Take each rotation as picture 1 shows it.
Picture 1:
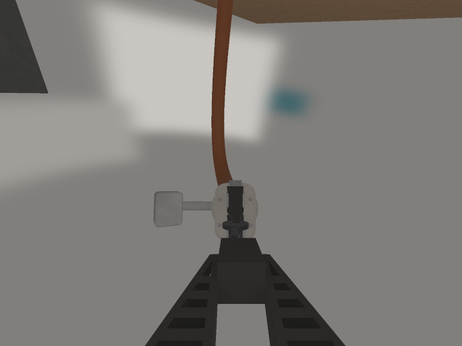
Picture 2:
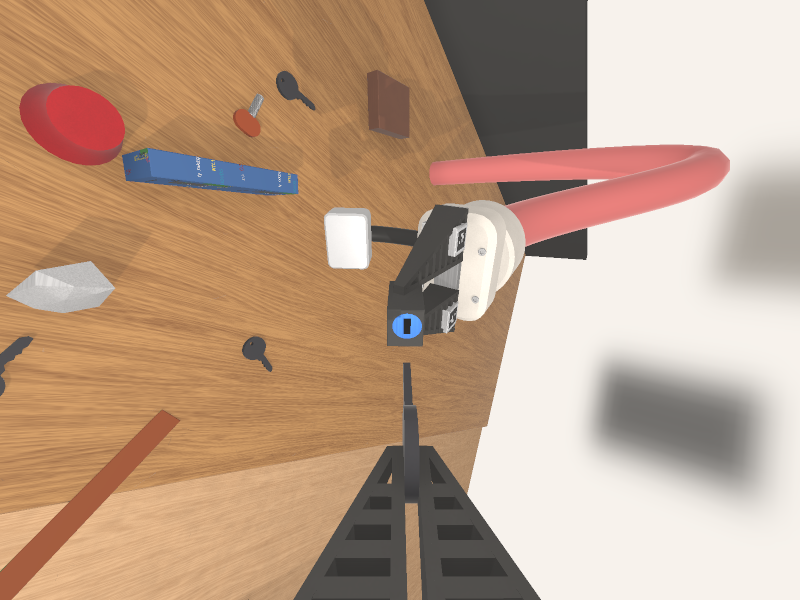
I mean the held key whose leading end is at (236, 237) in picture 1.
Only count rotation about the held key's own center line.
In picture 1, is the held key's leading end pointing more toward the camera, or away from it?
Toward
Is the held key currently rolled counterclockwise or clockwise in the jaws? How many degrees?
0°
